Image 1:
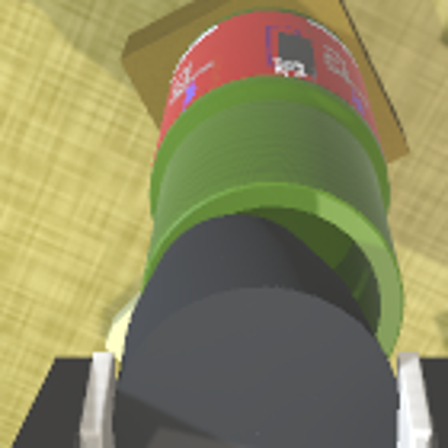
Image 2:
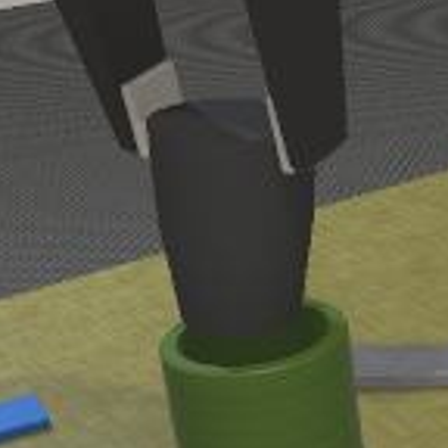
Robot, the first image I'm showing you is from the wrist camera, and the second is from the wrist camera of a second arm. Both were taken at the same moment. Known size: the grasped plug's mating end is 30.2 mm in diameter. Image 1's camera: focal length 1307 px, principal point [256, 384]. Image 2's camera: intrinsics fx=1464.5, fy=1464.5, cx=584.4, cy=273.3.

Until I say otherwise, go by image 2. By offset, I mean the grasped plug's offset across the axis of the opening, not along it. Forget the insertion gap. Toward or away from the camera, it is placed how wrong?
Too far away from the camera
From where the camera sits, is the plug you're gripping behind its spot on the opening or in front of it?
Behind
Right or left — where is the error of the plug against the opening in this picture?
Left
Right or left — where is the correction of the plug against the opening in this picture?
Right
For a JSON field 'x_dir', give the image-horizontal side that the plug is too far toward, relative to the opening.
left
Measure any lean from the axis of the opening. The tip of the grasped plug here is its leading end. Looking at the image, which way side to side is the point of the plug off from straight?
Left
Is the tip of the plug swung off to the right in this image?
No.
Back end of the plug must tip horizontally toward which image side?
Left
